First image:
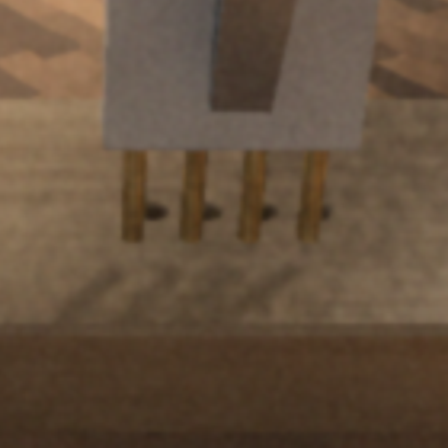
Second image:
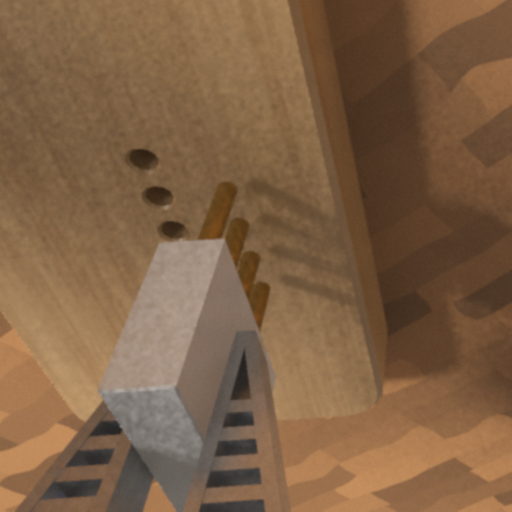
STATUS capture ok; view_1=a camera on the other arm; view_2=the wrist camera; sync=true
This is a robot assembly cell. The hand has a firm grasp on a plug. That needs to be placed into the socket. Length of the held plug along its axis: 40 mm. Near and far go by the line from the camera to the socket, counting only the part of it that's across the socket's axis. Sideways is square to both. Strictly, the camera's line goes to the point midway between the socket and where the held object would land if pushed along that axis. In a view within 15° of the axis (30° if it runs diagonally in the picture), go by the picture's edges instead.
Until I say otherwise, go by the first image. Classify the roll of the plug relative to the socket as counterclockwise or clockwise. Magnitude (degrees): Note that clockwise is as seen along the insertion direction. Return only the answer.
0.0°
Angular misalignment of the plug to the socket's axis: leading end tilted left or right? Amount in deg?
0.0°
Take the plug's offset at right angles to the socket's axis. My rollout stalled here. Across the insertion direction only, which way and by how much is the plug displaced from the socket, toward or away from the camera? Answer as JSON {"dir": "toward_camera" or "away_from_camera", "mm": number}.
{"dir": "toward_camera", "mm": 13.7}
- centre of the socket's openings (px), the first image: (233, 211)
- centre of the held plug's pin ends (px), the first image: (219, 237)
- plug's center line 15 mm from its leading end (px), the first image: (227, 140)
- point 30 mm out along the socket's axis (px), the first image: (248, 20)
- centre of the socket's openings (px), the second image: (166, 215)
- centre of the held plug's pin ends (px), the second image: (245, 241)
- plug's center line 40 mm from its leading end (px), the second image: (179, 462)
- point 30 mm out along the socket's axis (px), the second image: (102, 363)
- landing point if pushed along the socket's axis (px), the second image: (250, 226)
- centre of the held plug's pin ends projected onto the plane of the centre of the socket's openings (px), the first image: (217, 259)
